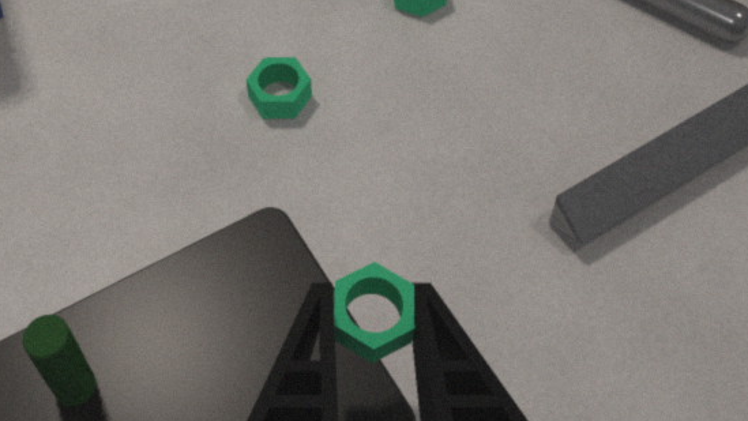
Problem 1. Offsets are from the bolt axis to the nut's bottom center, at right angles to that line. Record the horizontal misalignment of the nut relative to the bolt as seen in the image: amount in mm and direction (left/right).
39.3 mm right

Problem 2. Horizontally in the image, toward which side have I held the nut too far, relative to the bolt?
The right.

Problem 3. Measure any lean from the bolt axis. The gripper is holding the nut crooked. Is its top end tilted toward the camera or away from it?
toward
